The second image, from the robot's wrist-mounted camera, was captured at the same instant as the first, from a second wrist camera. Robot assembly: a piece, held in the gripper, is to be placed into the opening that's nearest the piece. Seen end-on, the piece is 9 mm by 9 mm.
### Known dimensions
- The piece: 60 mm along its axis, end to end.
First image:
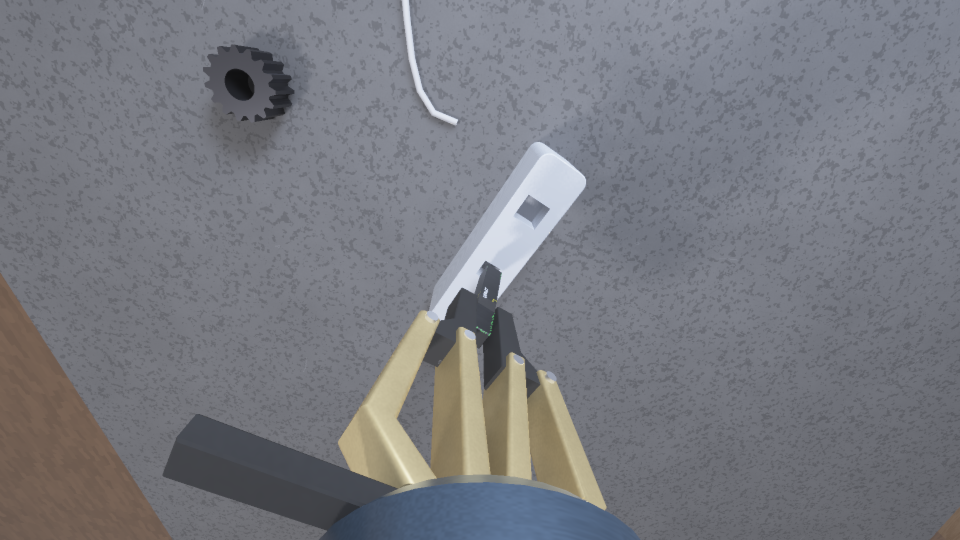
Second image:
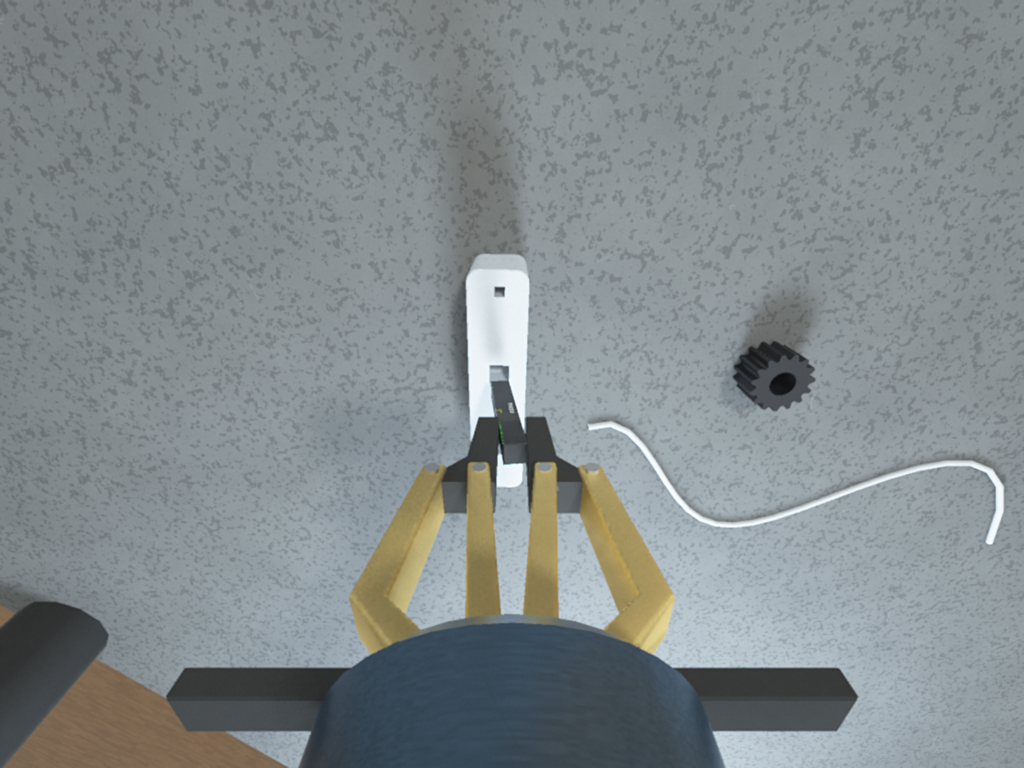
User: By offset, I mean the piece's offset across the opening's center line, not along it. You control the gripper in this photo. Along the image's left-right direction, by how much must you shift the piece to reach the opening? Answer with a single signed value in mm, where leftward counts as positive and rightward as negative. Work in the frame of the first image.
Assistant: +1.5 mm
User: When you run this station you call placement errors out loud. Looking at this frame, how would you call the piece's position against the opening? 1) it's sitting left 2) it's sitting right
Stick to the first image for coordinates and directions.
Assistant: 2
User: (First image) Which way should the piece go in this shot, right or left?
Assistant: It should go left.
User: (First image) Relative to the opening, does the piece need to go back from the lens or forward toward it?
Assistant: Back from the lens, 3.1 mm.
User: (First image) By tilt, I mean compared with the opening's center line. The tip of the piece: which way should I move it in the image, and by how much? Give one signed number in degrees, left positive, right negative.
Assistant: 8°
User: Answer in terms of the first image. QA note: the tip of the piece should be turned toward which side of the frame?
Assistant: Left
